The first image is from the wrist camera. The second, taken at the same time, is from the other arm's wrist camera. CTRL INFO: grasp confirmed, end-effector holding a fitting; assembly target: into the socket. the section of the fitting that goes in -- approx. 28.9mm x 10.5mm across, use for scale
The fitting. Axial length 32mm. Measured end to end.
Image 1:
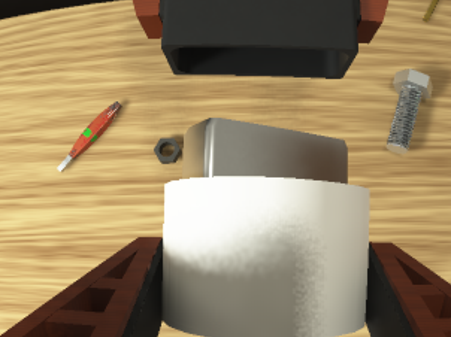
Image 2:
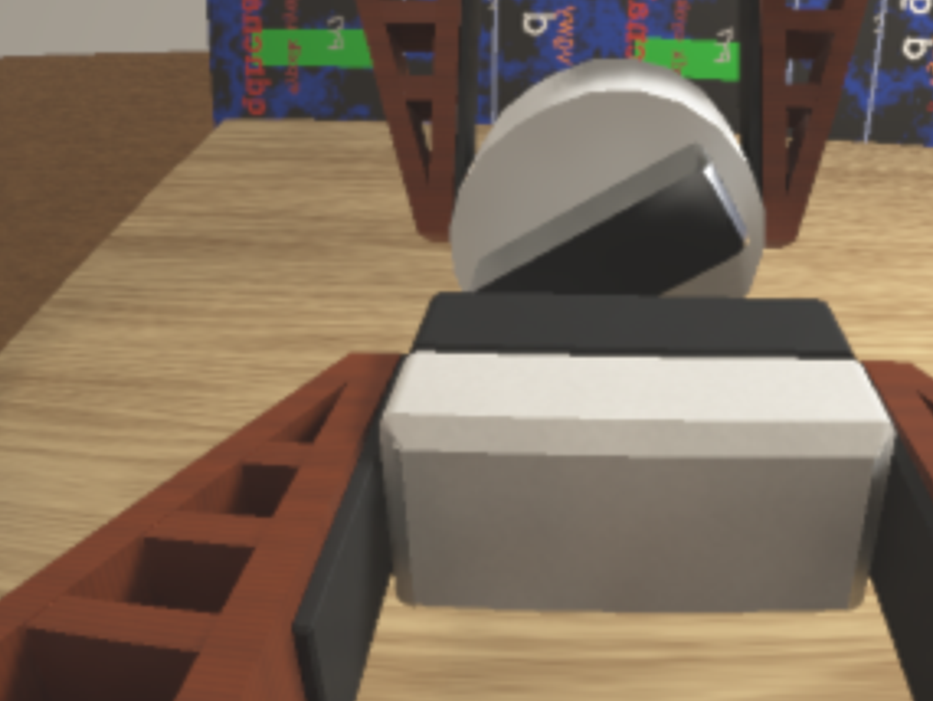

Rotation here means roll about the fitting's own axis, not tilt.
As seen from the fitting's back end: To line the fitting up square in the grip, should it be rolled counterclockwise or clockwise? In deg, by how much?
counterclockwise, 30.8°
